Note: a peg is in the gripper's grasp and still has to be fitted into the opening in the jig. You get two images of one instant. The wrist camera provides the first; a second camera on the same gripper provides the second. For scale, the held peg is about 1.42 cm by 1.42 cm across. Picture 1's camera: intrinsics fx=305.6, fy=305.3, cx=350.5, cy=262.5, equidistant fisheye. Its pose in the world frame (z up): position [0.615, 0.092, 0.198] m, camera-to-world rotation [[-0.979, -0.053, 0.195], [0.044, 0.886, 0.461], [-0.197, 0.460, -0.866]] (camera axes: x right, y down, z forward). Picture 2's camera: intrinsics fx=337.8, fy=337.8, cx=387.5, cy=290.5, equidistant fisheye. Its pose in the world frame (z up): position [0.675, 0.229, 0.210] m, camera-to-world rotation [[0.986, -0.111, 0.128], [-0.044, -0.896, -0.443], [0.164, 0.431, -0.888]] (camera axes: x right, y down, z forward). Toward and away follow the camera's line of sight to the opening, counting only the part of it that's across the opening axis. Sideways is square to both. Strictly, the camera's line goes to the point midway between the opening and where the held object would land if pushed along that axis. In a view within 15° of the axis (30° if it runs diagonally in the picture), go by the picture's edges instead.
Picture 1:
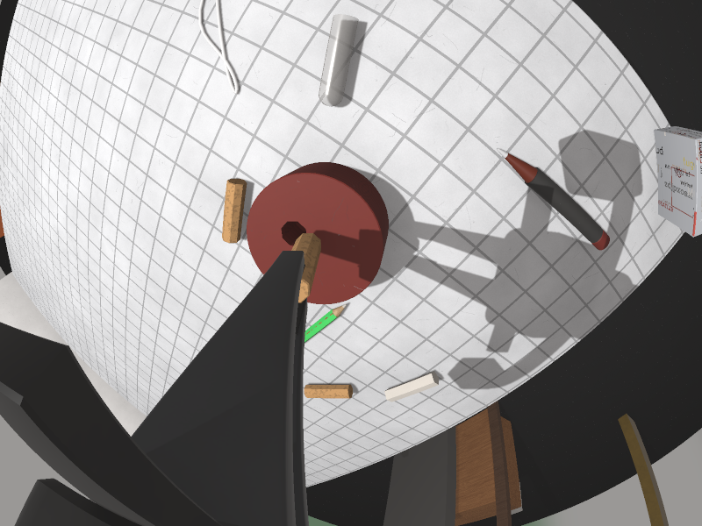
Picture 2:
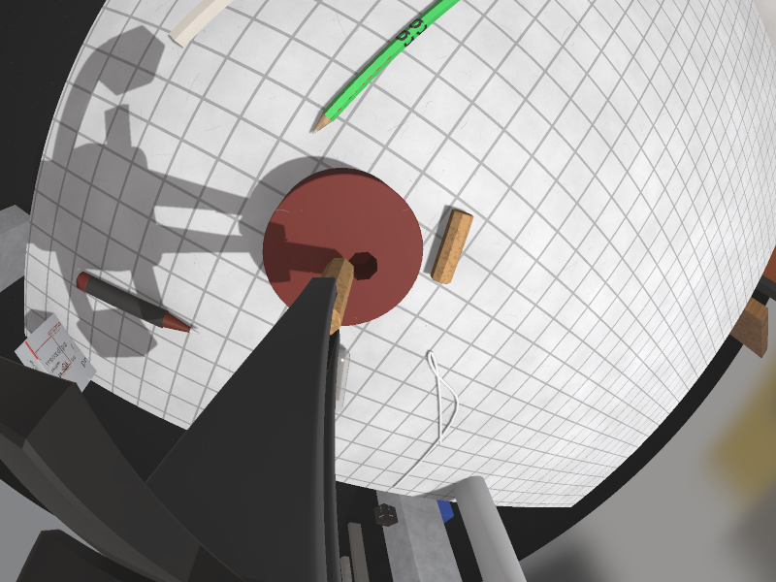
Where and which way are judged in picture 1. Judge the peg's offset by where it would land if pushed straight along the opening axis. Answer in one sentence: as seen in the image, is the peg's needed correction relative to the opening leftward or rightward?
Its needed correction is leftward.

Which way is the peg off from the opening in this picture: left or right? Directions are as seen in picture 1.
right

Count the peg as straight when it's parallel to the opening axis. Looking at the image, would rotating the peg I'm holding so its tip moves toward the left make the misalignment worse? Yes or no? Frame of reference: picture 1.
Yes

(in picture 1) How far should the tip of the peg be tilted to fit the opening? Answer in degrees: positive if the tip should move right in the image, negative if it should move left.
+7°

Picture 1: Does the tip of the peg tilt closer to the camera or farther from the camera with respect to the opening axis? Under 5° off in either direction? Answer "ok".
Farther

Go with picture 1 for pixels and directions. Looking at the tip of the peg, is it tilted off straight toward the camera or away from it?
Away
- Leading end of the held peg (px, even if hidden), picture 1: [308, 244]
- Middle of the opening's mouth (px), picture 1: [293, 233]
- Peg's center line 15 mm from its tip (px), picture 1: [304, 255]
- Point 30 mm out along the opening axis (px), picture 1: [273, 255]
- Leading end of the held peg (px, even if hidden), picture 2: [340, 270]
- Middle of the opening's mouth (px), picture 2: [362, 266]
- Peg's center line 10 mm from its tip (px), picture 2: [337, 278]
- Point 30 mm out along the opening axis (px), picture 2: [368, 289]
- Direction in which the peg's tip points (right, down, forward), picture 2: [0.02, -0.45, 0.89]
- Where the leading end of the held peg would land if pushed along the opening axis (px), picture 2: [339, 264]
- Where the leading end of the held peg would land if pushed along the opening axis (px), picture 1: [313, 238]

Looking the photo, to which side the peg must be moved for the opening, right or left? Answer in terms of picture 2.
Right
